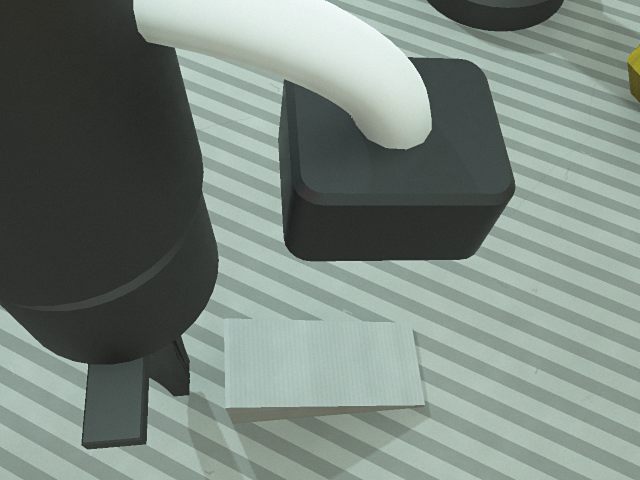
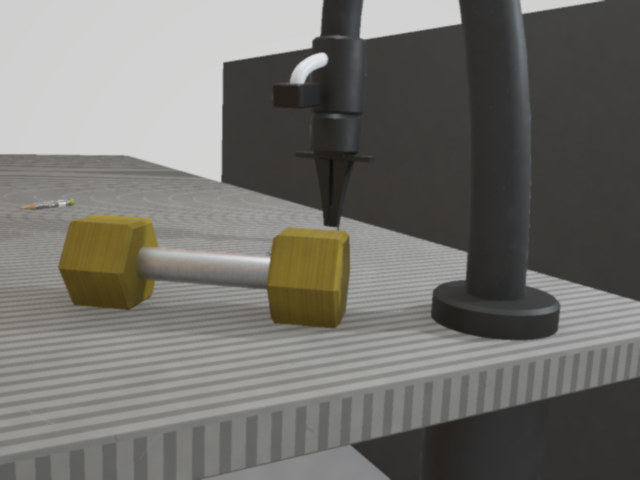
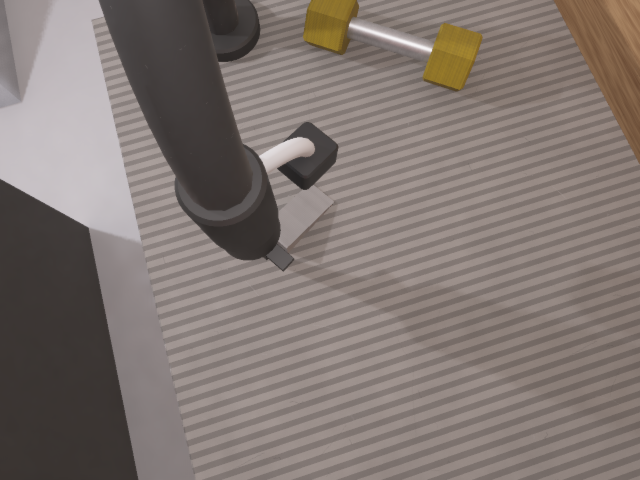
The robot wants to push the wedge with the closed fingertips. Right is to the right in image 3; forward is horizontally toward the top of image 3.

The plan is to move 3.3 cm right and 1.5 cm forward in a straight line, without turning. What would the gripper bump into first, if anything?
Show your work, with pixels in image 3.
Path of the gripper's tip: (263, 254) to (294, 241)
Height above the table: 0.7 cm to 0.7 cm
After 1.7 cm, a finger hits the wedge at (275, 238).
Answer: The wedge
